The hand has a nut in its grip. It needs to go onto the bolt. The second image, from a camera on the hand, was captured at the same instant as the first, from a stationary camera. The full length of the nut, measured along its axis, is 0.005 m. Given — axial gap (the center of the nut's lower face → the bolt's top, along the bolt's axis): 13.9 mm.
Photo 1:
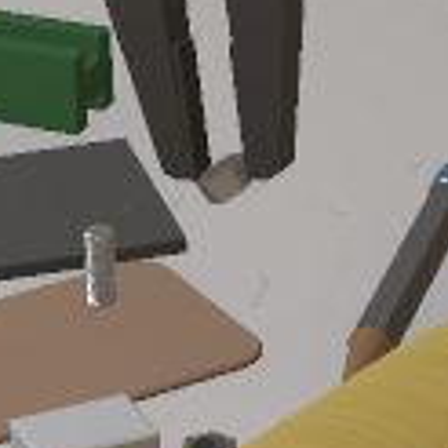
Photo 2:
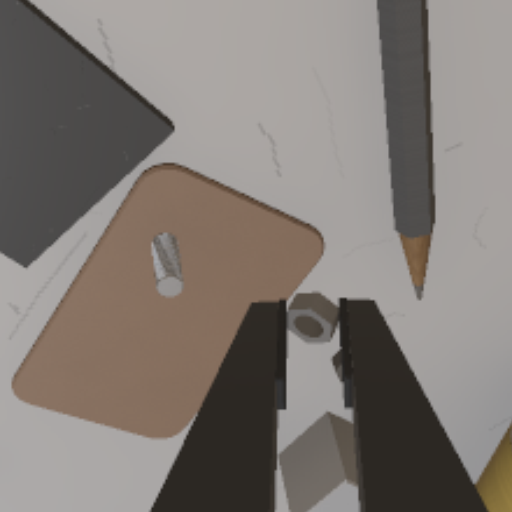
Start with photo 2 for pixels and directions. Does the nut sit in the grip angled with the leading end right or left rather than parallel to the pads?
Right

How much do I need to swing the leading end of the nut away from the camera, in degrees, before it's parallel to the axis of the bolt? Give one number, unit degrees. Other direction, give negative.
4

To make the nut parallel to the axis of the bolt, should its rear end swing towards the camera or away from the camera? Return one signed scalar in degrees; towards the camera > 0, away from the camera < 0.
4

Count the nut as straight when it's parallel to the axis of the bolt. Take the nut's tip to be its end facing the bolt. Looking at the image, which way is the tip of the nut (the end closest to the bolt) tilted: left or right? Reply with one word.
right

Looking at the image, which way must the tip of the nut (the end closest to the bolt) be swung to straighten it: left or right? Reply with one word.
left
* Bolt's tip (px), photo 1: (98, 230)
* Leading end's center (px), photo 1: (233, 189)
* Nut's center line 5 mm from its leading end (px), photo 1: (219, 168)
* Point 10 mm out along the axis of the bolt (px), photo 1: (96, 184)
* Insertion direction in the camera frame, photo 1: [0.07, 0.93, 0.36]
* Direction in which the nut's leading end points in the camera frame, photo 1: [0.57, 0.81, 0.14]
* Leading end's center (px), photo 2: (317, 308)
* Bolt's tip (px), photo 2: (170, 287)
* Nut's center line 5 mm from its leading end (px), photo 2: (308, 326)
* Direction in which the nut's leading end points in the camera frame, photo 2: [0.36, -0.70, 0.62]
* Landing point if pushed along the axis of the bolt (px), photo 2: (304, 267)
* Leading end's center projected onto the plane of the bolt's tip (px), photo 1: (236, 253)

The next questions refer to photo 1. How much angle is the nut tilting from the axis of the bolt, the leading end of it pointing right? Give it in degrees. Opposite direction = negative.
31

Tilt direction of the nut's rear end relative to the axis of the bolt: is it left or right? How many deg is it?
Left, 31°
